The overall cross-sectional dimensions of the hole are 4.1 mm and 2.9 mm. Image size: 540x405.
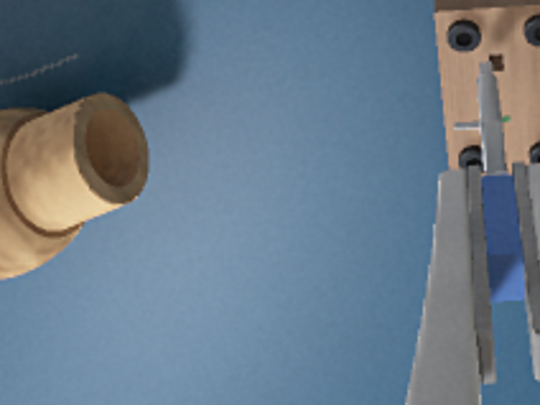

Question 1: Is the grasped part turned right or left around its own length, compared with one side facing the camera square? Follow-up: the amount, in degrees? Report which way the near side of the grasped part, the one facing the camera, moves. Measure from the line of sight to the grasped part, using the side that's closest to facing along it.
Hard to tell from this view: probably between 11 degrees left and 27 degrees right. I'd look again from closer, or from another side.
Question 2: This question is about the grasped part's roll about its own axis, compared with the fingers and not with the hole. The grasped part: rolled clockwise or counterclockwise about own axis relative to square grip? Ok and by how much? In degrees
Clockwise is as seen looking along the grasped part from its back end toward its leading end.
Hard to tell from this view: probably between 26 degrees clockwise and 12 degrees counterclockwise. I'd look again from closer, or from another side.
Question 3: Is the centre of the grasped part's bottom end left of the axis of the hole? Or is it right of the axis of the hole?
left
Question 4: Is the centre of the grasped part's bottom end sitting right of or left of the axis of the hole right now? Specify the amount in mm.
left, 2 mm
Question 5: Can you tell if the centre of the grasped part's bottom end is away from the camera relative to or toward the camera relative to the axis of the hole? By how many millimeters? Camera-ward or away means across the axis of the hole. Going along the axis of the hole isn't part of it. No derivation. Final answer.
toward, 2 mm
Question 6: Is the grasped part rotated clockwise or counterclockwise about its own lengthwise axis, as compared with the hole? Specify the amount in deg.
Can't tell exactly from this view: somewhere between 21 degrees clockwise and 17 degrees counterclockwise. A closer look or another angle would help.
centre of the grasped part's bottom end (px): (485,69)
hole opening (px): (496,62)
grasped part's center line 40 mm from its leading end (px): (501,231)
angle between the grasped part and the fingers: 0 degrees
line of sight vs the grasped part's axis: 37 degrees
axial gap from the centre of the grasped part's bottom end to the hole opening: 4 mm
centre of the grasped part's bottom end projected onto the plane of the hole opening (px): (484,56)
